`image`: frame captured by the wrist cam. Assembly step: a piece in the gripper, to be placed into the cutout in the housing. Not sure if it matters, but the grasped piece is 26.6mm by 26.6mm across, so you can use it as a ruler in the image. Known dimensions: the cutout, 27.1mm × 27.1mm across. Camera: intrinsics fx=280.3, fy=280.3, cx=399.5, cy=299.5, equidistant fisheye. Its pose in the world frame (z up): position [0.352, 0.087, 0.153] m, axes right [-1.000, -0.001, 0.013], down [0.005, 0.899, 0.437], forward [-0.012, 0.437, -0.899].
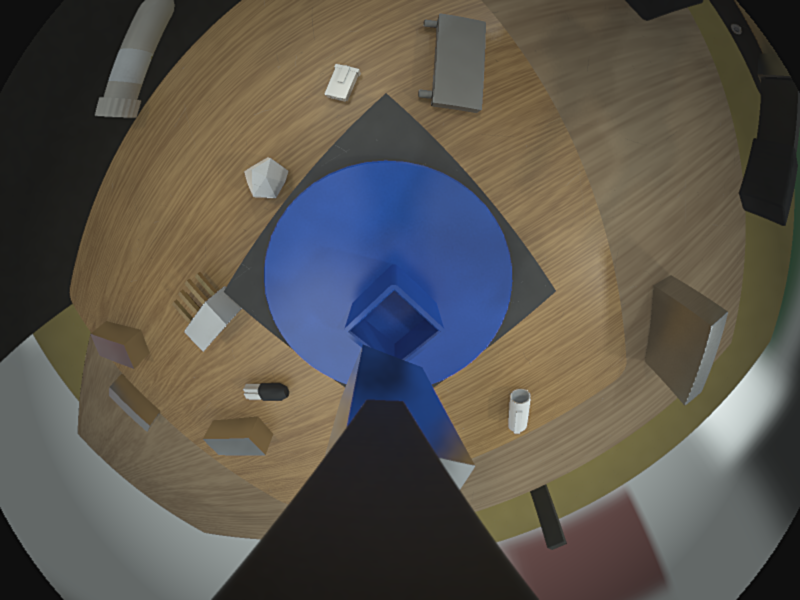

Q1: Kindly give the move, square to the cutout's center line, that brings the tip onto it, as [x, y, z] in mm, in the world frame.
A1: [-5.7, -16.8, 0.0]
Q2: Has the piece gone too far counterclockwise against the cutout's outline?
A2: Yes
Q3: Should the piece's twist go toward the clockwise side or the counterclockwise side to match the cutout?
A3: clockwise
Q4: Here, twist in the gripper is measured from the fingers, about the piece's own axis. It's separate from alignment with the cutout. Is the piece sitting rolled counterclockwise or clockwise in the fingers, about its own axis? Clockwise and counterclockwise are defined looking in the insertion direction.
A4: Clockwise
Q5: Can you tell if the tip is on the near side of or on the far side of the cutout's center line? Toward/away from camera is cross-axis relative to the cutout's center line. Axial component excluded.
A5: Far side
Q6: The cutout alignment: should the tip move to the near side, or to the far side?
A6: Near side
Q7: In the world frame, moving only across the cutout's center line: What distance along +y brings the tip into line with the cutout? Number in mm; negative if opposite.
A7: -16.8
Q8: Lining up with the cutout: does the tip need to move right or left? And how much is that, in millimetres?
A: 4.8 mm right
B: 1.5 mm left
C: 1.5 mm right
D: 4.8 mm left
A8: A
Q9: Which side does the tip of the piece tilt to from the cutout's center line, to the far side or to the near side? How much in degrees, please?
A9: Far side, 22 degrees
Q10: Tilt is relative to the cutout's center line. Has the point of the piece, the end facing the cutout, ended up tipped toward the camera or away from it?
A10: Away from it
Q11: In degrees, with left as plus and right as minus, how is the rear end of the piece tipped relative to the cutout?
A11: -3°
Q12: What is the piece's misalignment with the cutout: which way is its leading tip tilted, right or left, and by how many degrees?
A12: Left, 3 degrees
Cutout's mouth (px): (394, 332)
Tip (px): (380, 384)
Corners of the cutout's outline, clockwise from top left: (349, 331), (393, 291), (438, 331), (394, 366)
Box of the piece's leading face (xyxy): [340, 344, 422, 419]
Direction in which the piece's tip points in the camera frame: [-0.08, -0.07, 0.99]
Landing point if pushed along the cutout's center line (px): (382, 362)
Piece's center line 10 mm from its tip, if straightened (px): (379, 401)
